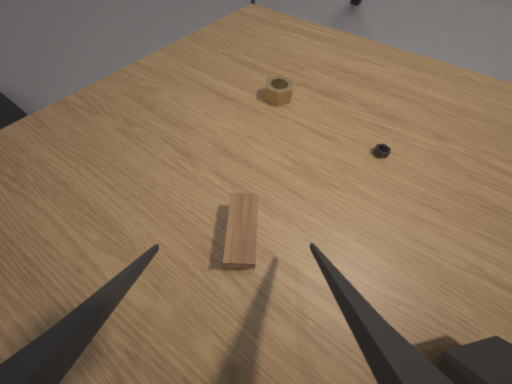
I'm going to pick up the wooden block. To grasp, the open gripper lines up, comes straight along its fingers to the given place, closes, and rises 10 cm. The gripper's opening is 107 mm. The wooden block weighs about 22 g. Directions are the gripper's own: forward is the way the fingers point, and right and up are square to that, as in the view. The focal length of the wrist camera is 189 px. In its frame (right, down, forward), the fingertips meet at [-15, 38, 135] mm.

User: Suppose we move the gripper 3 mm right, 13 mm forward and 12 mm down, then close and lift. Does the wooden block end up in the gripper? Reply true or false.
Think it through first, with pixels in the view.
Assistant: Open fingertips: [172, 251] and [307, 250]
Their height above the table: 20 mm
Way in: clear.
The fingers overlap it by 9 mm from their tips.
Width at the pads: 24 mm
Once gripped, the pads press on it head-on.
Weight: about 22 g
Center of mass: [242, 229]
The pads can hold that.
Answer: true
